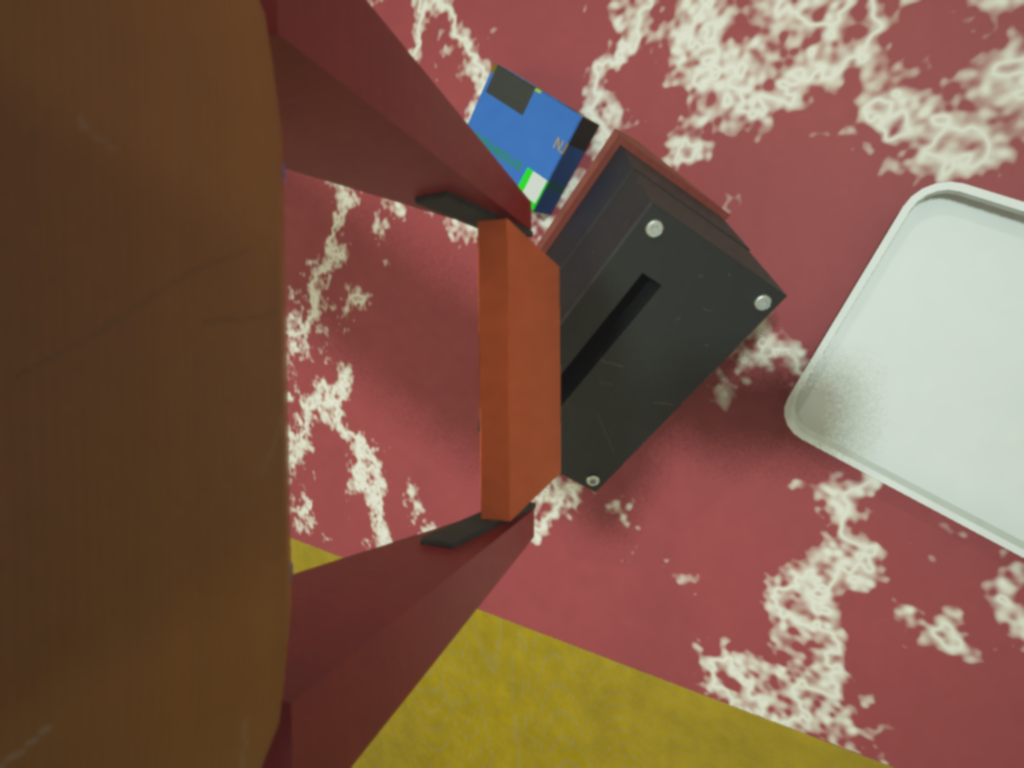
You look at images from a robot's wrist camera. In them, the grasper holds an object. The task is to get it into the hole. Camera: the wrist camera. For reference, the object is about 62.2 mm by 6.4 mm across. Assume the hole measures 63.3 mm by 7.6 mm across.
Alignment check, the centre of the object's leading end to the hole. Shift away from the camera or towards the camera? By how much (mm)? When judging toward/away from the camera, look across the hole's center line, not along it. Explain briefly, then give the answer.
Leading end at (550, 370), hole at (591, 354)
Gap along the axis ≈ 18.0 mm
Pushed straight in, it lands at (549, 342)
Its miss has a component of 15.0 px towards the camera
Scale that way ≈ 2.64 px/mm
Offset = 15.0 / 2.64 = 5.7 mm
Answer: Away, 5.7 mm
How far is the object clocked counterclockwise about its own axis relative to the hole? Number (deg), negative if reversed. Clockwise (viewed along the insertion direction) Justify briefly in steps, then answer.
Across its leading end, its midline runs from (549, 267) to (550, 472)
Matched to the hole, that would run from (612, 285) to (491, 449)
So it's rolled about 38° counterclockwise
Answer: 38
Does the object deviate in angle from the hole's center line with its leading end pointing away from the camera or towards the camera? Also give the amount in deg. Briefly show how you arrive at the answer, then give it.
Leading end at (550, 370)
50 mm back along its center line: (505, 370)
If it were straight, that would be at (550, 481)
The difference has a component of 92.5 px towards the camera
At about 3.58 px/mm, that's 92.5 / 3.58 = 25.8 mm
Its tail end leans asin(25.8 / 50) = 31° that way, so its leading end points away from the camera
Answer: Away, 31°
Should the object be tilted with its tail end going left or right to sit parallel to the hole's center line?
Right
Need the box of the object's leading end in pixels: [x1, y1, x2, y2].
[538, 266, 561, 472]
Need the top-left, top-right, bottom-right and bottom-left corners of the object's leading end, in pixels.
(538, 268), (559, 266), (561, 472), (540, 471)
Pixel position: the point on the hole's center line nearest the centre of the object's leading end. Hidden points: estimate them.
(594, 382)
